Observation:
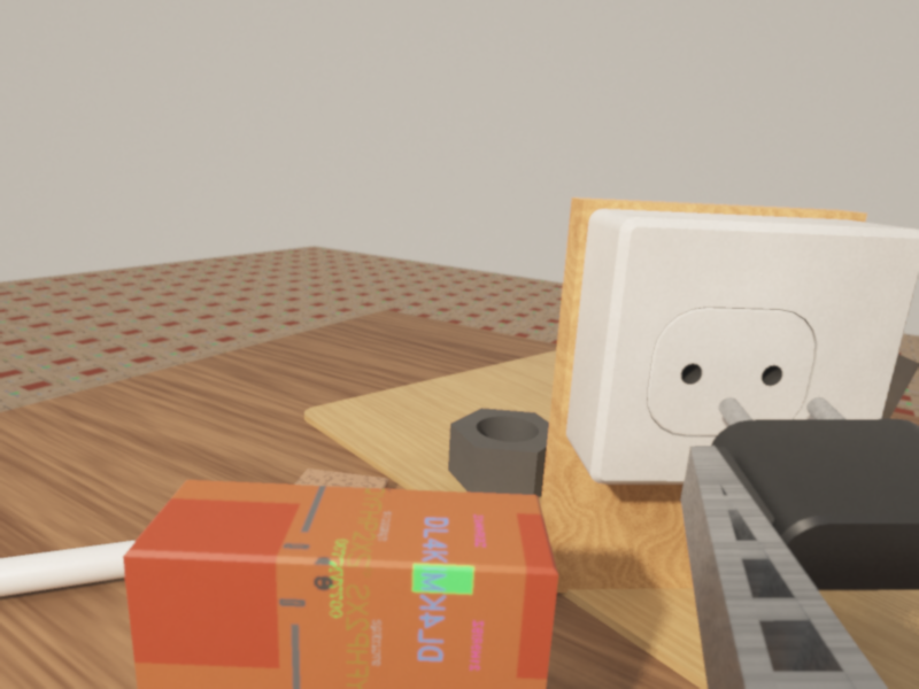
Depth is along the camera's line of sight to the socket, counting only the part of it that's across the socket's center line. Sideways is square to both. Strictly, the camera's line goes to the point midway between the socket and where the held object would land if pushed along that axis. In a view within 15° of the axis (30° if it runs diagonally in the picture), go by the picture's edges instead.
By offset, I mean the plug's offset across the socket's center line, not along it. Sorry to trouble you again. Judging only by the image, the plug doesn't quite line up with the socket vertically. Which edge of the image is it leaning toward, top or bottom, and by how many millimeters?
Bottom, 0.8 mm

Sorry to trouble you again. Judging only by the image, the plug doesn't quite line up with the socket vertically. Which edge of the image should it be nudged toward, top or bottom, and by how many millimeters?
Top, 0.8 mm

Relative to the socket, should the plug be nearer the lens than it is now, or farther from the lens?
Nearer

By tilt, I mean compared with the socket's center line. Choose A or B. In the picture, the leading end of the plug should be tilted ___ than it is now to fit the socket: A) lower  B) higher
A

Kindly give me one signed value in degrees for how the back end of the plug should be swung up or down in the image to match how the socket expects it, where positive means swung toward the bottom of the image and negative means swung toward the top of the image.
-9.7°

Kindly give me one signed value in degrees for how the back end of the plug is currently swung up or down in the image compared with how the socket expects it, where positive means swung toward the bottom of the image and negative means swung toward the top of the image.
+9.7°

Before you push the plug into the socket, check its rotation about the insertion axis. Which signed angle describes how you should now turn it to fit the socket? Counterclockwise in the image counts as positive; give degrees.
-3.6°

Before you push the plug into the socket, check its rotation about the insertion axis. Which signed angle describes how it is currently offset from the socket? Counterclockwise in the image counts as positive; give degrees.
+3.6°
